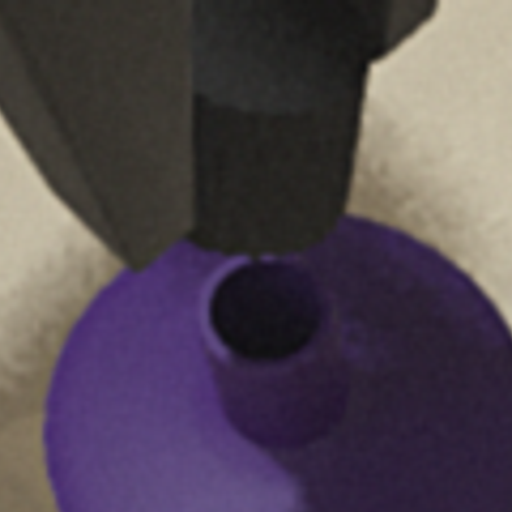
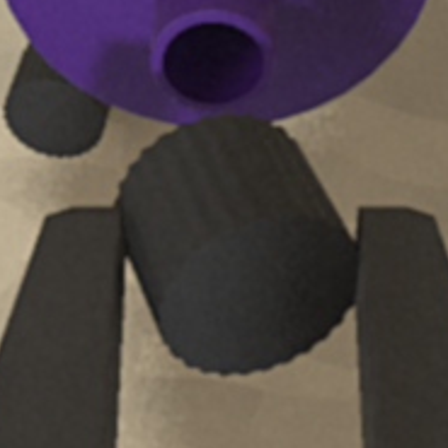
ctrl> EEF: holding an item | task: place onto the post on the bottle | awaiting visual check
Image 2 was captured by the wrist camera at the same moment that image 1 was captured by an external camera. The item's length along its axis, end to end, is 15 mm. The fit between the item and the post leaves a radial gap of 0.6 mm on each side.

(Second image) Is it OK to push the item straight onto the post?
No. Swing the item's tail end 18 degrees left, pivoting on its leading end. Then guide it straight on.
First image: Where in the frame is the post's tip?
x=265, y=310
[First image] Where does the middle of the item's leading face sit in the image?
x=236, y=175
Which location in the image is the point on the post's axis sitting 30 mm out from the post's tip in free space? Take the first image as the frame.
x=216, y=99
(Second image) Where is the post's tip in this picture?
x=213, y=63
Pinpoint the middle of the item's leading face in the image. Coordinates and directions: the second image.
x=210, y=195
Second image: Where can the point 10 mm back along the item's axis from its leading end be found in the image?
x=245, y=264
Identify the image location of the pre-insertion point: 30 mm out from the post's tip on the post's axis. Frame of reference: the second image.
x=208, y=264
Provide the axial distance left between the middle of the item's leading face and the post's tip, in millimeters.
20.4
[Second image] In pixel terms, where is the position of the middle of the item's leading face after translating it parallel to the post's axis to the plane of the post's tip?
x=213, y=65
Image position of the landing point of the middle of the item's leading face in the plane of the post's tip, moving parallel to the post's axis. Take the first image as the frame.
x=267, y=311
